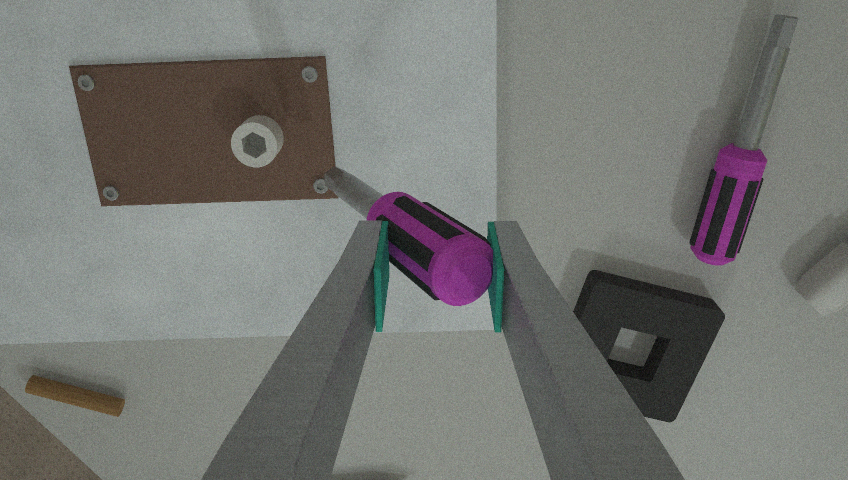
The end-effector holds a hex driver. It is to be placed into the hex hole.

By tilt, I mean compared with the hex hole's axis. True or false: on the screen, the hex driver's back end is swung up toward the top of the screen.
True
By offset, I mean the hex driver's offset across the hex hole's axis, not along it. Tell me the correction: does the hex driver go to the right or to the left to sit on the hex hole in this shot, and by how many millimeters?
To the left, 27.4 millimeters
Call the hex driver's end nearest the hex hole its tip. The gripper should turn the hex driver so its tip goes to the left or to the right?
So the tip goes to the right.
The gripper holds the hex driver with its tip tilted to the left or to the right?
The tip is tilted to the left.
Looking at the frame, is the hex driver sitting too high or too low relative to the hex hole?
Too low
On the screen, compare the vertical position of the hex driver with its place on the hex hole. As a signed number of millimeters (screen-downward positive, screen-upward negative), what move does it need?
-8.5 mm
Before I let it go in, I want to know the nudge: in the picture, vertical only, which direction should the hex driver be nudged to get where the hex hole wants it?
Up
